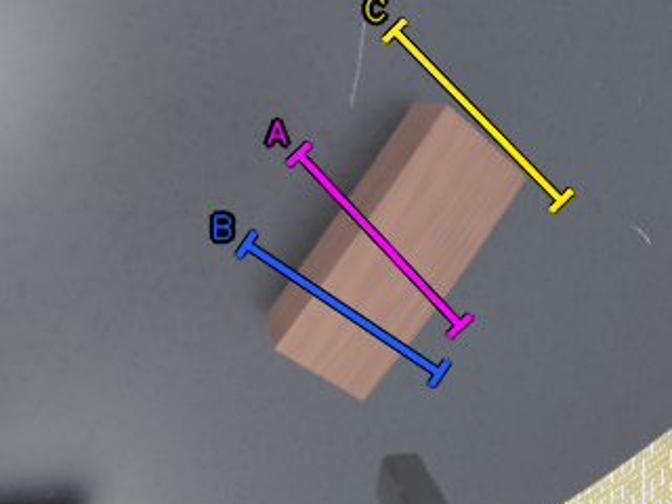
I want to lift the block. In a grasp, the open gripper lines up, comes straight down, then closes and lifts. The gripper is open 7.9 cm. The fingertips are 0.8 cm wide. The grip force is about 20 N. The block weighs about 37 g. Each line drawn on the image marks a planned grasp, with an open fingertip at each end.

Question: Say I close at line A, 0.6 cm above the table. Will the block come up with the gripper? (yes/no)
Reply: yes
